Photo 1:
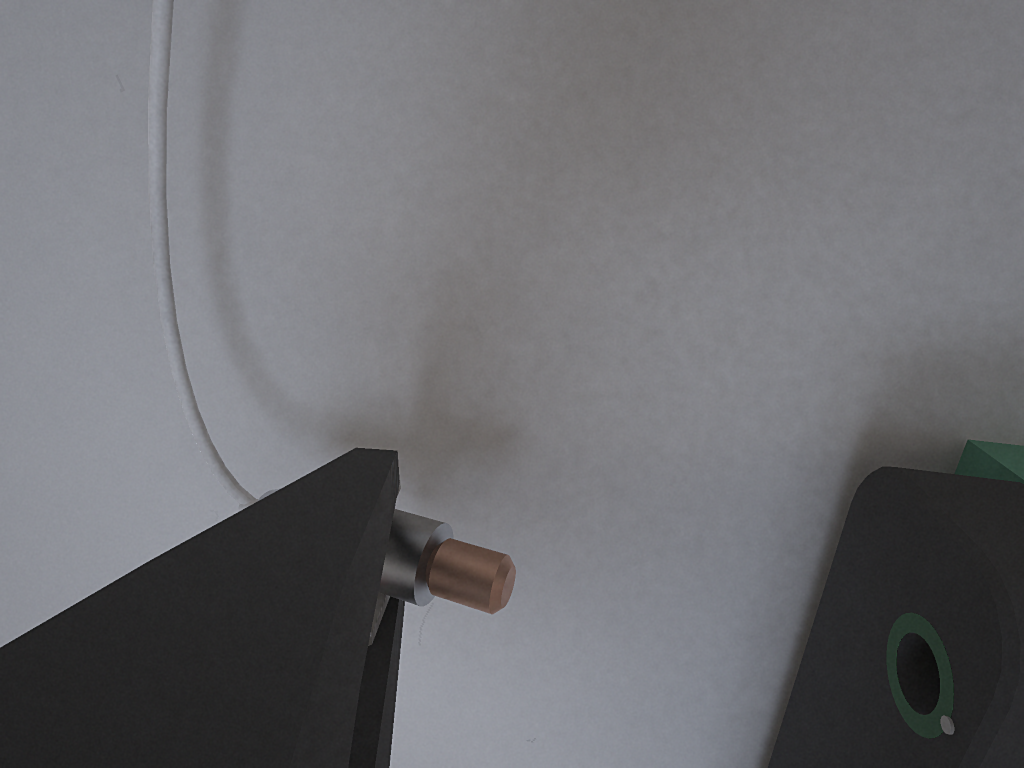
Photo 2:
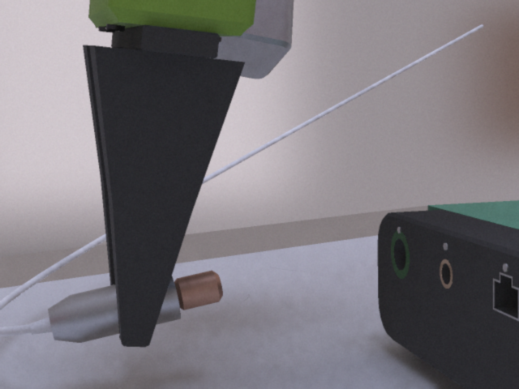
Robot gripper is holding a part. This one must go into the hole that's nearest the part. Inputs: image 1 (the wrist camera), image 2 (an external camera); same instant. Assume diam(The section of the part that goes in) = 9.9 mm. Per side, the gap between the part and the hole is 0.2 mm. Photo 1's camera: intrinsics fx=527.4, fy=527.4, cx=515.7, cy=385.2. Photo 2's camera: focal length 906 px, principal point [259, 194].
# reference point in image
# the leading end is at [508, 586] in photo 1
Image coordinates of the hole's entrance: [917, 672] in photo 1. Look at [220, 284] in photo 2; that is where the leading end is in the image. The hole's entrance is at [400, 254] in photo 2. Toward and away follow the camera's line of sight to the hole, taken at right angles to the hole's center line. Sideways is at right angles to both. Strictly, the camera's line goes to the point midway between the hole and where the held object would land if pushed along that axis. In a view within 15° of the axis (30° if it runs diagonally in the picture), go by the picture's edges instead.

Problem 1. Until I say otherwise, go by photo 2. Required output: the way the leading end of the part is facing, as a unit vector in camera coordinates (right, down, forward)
[0.96, -0.21, 0.20]
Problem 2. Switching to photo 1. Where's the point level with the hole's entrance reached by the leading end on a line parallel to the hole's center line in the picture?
[894, 654]
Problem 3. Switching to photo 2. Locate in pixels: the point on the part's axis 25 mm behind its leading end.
[139, 303]
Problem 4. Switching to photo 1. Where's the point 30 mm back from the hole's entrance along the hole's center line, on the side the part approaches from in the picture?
[695, 632]
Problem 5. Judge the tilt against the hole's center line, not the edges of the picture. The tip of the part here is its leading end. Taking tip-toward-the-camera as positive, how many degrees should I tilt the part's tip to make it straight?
-6.5 degrees
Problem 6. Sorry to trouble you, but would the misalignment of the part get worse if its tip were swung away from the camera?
No
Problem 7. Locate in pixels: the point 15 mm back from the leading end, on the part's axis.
[430, 562]
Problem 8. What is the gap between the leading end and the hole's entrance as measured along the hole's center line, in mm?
59
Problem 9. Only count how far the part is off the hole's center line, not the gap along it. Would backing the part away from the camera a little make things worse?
Yes
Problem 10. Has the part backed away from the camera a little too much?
Yes
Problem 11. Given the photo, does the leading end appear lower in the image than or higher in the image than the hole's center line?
higher
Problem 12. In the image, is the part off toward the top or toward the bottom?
Top
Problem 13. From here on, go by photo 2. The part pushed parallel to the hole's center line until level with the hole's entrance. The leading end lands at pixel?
[402, 271]
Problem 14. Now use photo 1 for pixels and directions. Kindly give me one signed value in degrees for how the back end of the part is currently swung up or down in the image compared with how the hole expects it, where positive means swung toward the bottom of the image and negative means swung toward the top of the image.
-6.6°
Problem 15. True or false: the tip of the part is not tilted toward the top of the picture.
True
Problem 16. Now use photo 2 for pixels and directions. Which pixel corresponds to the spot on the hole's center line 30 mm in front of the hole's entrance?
[310, 260]
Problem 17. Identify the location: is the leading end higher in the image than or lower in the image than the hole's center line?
lower
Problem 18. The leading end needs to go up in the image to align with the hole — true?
yes
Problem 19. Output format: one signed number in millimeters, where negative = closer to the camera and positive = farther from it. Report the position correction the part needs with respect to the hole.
1
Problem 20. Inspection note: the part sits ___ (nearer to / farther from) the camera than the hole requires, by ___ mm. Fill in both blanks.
Nearer to, 1 mm
